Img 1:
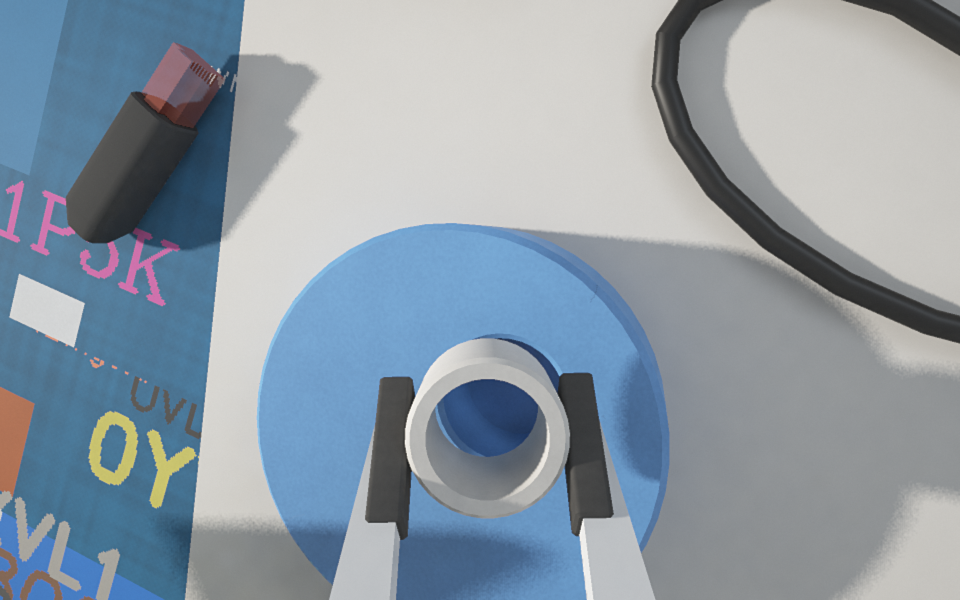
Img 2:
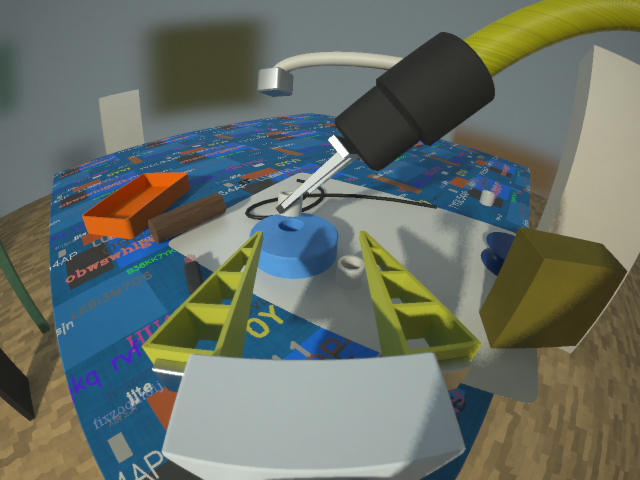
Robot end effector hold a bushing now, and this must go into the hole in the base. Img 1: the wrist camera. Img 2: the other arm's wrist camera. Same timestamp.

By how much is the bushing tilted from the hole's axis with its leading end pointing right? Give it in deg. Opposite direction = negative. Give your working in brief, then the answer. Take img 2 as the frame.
Leading end at [289, 213]
20 mm back along its center line: [291, 193]
If it were straight, that would be at [289, 195]
The difference has a component of 2.0 px right
At about 1.02 px/mm, that's 2.0 / 1.02 = 2.0 mm
Its tail end leans asin(2.0 / 20) = 6° that way, so its leading end points left
Final answer: -6
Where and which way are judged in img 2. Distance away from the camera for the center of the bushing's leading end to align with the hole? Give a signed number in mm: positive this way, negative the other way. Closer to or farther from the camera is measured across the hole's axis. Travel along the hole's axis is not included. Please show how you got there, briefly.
Img 2: leading end at [289, 213], hole at [291, 224]
Img 1: leading end at [486, 406], hole at [501, 401]
Let g be the gap along the axis, d the offset away from img 2's camera, and s the offset to the right in img 2
s ≈ -1.9 mm
In img 2 it looks 11.5 mm out along the axis: 0.87 g + 0.49 d = 11.5
In img 1 it looks 2.5 mm out along the axis: 0.32 g - 0.87 d + 0.38 s = 2.5
Solving: g = 12.7 mm, d = 1.0 mm
Final answer: -1.0
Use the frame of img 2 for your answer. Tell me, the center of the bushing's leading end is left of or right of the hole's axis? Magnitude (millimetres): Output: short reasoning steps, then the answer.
Leading end at [289, 213], hole at [291, 224]
Gap along the axis ≈ 12.7 mm
Pushed straight in, it lands at [289, 224]
Its miss has a component of 1.9 px left
Scale that way ≈ 0.98 px/mm
Offset = 1.9 / 0.98 = 1.9 mm
Final answer: 1.9 mm left
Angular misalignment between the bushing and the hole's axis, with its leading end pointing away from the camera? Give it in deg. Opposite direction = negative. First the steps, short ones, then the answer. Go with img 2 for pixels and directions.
If it were straight, the bushing would be seen about 63° from end-on
It's seen about 75° from end-on
Its tail end leans 75 - 63 = 12° away from the camera, so its leading end points towards the camera
Final answer: -12
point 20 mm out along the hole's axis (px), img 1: [476, 429]
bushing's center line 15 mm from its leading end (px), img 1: [487, 430]
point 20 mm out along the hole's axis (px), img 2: [291, 207]
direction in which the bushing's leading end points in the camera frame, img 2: [-0.12, 0.94, 0.33]
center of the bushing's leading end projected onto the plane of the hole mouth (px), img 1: [501, 390]
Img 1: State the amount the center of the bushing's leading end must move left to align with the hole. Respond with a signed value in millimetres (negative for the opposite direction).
0.0
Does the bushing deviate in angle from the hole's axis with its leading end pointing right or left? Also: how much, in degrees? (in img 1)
14° left
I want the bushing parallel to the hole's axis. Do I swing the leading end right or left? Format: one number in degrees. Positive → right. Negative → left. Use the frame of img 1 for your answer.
14
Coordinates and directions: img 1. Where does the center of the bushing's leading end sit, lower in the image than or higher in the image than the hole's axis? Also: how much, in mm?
2.1 mm higher
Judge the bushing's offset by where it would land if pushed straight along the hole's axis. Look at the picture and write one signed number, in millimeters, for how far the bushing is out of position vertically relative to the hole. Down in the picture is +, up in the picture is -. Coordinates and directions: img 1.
-2.1 mm
